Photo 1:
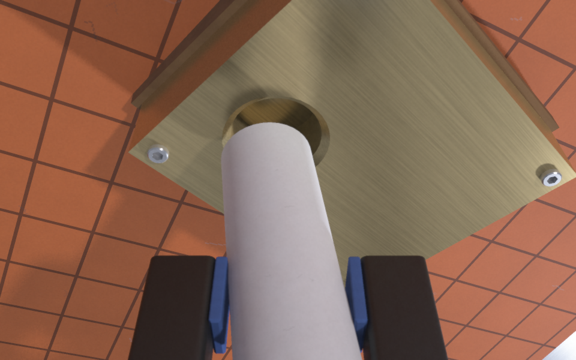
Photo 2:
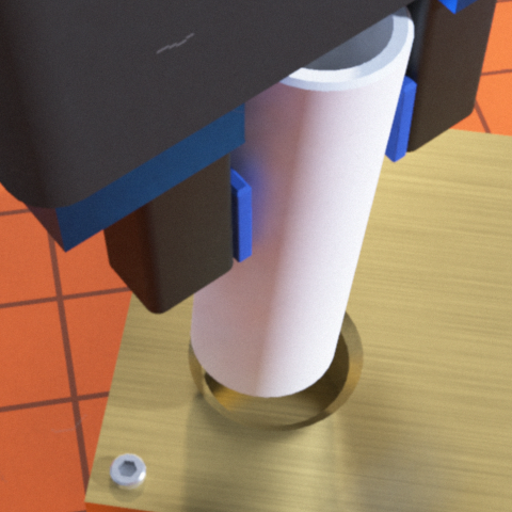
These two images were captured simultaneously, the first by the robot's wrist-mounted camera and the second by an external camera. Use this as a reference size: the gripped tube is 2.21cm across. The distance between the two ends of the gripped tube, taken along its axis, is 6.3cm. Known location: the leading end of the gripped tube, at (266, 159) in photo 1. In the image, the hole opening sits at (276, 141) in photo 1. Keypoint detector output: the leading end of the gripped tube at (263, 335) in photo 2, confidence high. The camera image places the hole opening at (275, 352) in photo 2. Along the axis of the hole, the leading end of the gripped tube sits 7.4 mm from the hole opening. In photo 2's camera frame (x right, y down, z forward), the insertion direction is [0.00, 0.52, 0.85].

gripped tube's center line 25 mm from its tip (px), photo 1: (277, 234)
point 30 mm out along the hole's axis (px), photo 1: (277, 228)
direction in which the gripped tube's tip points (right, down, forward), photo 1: [-0.12, -0.67, 0.73]
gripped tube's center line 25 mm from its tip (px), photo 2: (280, 231)
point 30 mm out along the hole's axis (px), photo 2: (282, 243)
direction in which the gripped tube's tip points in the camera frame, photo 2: [-0.08, 0.57, 0.82]
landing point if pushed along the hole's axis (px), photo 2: (262, 359)
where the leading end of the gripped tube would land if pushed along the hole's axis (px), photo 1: (266, 140)
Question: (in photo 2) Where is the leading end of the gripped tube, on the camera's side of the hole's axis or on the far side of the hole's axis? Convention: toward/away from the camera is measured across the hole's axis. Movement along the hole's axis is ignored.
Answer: camera's side
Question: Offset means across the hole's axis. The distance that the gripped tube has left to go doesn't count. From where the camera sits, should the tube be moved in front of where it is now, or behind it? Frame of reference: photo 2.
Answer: behind
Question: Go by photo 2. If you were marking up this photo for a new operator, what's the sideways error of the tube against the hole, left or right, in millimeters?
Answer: Left, 2.1 mm
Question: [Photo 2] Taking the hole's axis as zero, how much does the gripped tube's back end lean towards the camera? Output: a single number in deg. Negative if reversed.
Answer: -4
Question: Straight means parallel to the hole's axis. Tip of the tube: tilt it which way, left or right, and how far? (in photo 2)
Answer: 4° to the right
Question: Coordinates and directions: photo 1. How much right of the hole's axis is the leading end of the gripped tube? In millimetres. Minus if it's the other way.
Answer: -2.4
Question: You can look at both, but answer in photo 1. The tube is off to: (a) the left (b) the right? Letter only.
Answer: a
